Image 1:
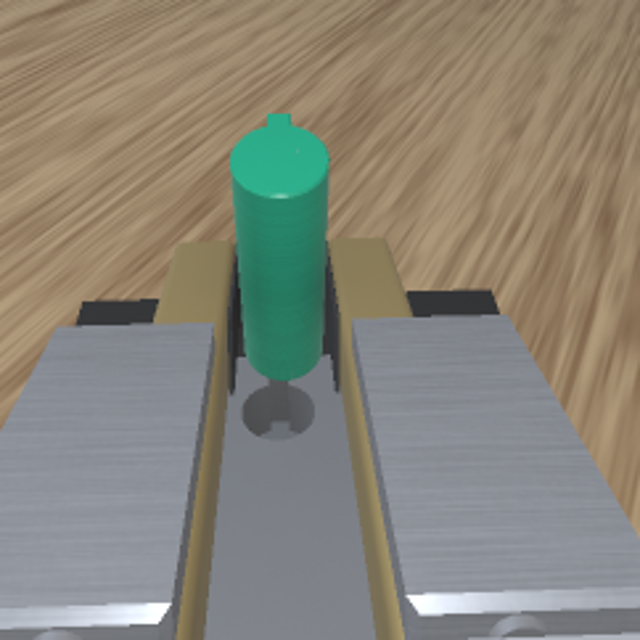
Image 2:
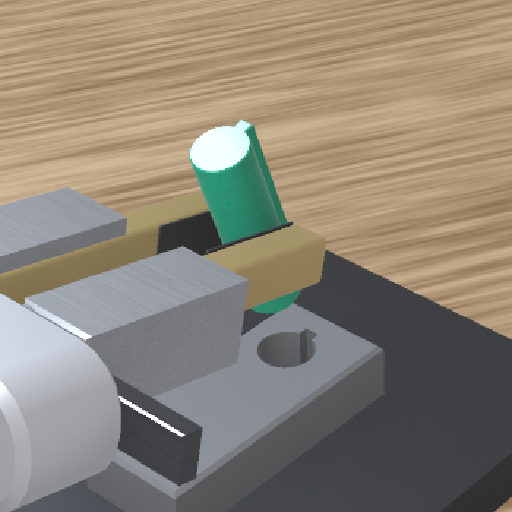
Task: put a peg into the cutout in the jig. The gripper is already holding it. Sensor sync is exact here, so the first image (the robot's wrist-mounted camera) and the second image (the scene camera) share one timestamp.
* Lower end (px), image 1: (283, 345)
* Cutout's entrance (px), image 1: (278, 411)
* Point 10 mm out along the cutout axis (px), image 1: (276, 376)
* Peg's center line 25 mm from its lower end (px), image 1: (282, 271)
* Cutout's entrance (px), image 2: (286, 349)
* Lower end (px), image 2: (272, 291)
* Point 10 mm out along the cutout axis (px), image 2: (285, 319)
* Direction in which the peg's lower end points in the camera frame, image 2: [0.20, 0.69, 0.70]
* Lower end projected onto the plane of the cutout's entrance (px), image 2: (276, 362)
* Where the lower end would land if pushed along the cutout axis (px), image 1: (286, 431)
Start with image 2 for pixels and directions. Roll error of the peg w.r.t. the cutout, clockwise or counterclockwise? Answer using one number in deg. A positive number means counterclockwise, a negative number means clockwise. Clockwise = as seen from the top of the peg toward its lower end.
0
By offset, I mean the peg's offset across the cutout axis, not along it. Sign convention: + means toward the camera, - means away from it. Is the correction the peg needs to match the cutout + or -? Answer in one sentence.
The correction is -.
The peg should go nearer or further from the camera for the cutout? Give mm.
Further, 5 mm.
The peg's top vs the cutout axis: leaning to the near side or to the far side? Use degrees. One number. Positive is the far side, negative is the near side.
-13
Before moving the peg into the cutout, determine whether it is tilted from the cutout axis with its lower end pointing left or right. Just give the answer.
Right
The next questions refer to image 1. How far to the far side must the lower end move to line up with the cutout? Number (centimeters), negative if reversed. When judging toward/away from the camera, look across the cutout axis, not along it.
0.6
